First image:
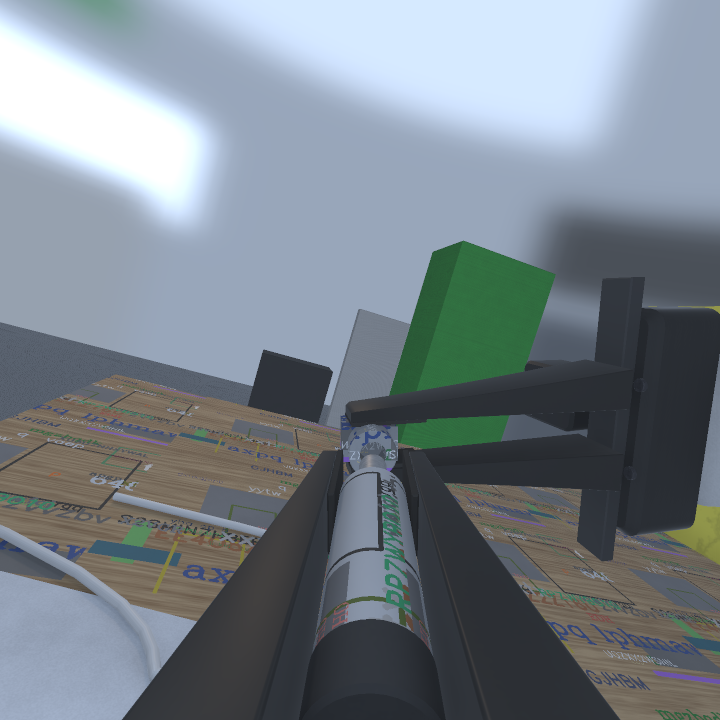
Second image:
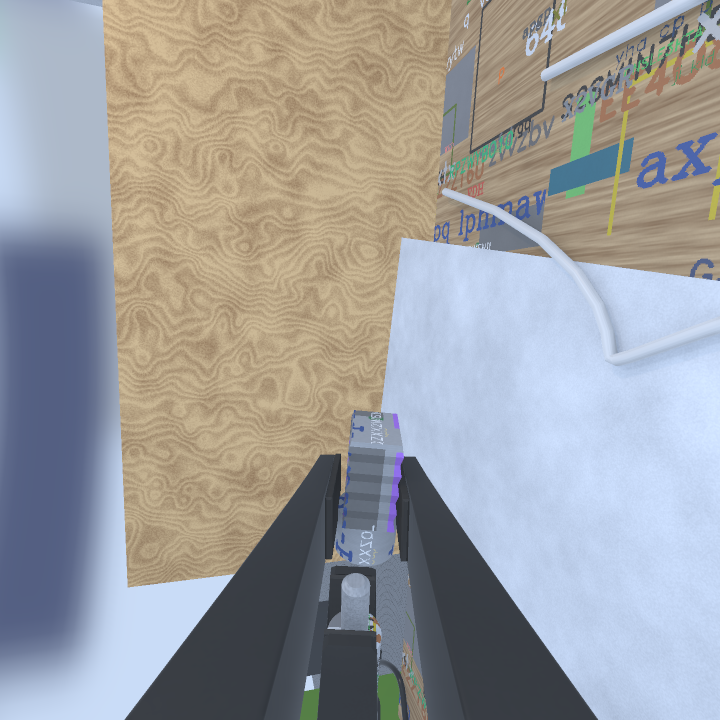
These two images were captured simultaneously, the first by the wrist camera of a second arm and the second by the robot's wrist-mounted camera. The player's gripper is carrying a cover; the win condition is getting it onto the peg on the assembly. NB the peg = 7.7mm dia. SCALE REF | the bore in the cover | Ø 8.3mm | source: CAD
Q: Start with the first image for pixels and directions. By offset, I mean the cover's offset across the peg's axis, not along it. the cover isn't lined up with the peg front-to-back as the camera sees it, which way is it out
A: back, away from the camera
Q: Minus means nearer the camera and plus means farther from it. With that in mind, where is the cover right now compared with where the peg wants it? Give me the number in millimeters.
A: +2 mm
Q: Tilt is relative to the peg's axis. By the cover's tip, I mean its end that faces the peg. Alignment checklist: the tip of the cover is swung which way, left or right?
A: right
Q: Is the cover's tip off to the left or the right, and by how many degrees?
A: The right, 5°
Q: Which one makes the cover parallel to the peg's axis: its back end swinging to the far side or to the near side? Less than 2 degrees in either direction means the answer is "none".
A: near side
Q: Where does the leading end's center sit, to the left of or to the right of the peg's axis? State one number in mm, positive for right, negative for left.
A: 0
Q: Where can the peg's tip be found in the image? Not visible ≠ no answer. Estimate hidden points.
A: (372, 465)
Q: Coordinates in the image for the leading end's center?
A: (373, 454)
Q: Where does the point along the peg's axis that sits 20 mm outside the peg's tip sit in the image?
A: (372, 442)
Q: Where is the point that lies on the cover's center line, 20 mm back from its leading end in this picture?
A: (367, 437)
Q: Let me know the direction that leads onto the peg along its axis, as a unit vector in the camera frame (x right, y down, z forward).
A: [-0.04, 0.15, -0.99]
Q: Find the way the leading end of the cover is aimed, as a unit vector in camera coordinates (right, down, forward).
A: [0.06, 0.10, -0.99]
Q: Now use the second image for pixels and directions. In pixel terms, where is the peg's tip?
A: (356, 580)
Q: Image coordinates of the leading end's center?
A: (363, 544)
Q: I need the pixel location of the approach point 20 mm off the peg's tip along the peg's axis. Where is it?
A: (358, 521)
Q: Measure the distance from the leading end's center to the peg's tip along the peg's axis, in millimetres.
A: 13
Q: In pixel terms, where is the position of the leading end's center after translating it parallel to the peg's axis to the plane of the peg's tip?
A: (362, 581)
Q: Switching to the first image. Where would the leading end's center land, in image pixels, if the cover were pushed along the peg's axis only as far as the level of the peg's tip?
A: (373, 471)
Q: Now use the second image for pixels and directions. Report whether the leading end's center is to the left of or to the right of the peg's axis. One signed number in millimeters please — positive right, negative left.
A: 2
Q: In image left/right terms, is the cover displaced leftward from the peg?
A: No
